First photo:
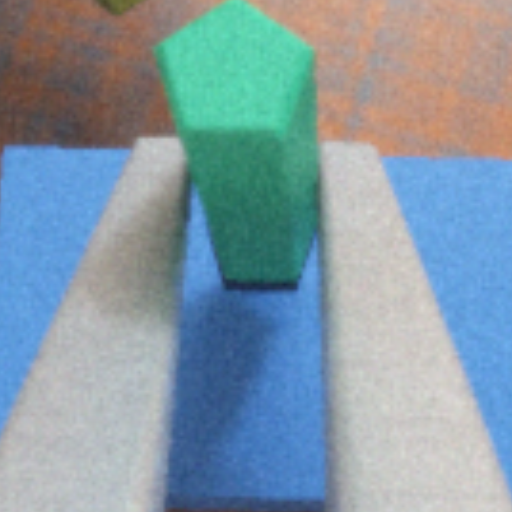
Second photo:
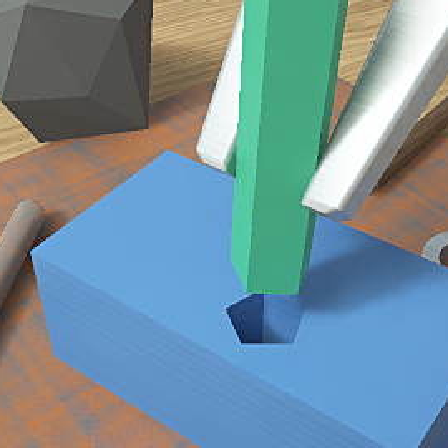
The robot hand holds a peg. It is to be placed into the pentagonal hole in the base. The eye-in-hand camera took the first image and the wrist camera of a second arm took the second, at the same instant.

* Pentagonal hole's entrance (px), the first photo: [261, 243]
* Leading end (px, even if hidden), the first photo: [263, 233]
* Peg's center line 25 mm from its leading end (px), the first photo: [254, 189]
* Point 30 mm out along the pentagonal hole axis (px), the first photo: [264, 194]
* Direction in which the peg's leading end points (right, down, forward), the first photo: [0.06, 0.34, 0.94]
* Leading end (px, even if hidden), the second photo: [270, 272]
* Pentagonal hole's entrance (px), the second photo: [265, 317]
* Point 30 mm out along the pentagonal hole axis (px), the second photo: [269, 207]
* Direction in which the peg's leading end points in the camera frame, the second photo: [-0.04, 0.74, 0.67]
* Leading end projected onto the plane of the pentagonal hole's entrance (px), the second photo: [268, 314]
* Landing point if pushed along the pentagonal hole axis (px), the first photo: [262, 251]

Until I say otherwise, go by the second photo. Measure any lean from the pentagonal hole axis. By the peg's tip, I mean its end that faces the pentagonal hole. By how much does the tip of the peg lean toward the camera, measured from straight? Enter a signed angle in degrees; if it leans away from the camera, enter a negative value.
-2°

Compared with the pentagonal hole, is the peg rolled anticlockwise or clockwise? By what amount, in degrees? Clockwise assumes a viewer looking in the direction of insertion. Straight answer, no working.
0°

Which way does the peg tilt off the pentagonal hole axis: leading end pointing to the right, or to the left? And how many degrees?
3° left

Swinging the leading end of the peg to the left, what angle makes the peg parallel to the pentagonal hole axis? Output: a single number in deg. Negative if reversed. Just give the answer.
-3
